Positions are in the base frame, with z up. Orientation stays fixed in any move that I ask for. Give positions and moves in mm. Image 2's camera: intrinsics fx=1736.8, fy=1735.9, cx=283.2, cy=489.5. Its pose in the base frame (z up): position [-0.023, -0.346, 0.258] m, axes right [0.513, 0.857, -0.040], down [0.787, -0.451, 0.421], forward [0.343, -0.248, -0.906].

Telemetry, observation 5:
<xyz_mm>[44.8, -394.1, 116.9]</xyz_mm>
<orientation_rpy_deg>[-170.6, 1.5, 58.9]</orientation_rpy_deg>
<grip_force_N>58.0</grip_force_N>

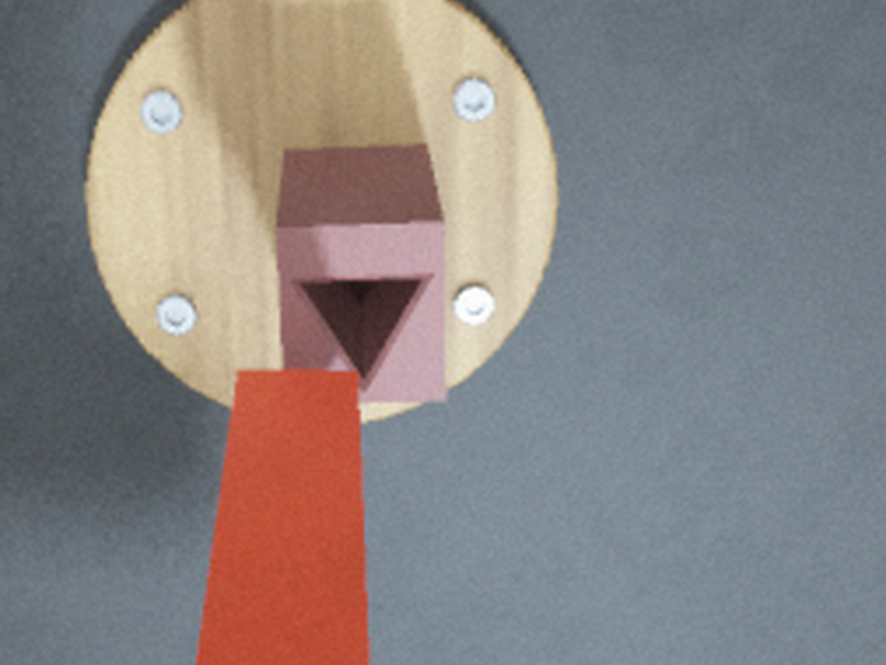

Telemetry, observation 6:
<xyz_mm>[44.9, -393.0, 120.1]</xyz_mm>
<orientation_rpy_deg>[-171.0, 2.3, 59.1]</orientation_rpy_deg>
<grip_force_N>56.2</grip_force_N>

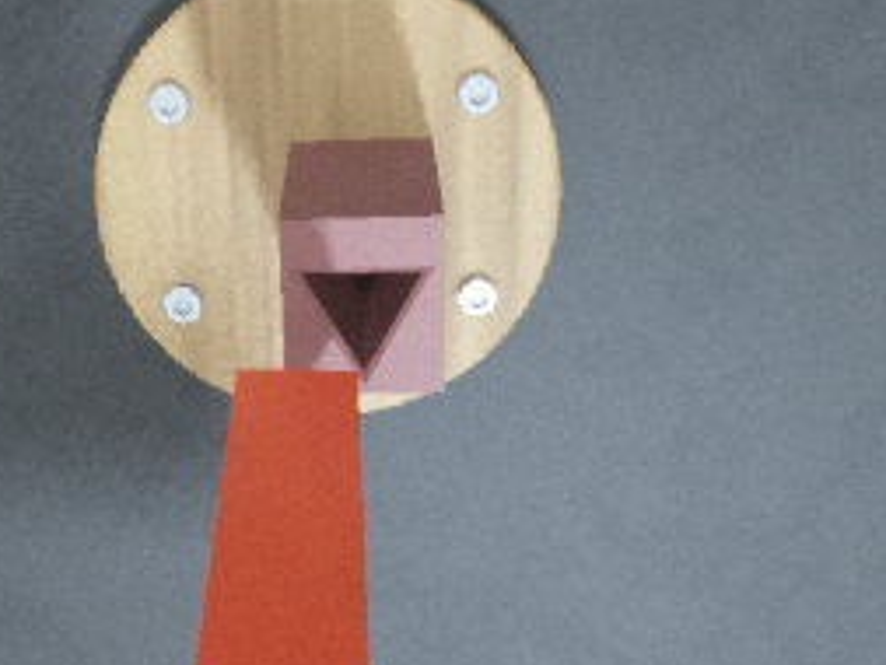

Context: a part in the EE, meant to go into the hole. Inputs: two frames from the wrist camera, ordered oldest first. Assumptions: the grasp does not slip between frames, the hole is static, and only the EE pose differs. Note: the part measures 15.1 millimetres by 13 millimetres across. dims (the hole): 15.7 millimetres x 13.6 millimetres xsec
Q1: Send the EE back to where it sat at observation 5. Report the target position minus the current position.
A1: [-0.1, -1.1, -3.2]
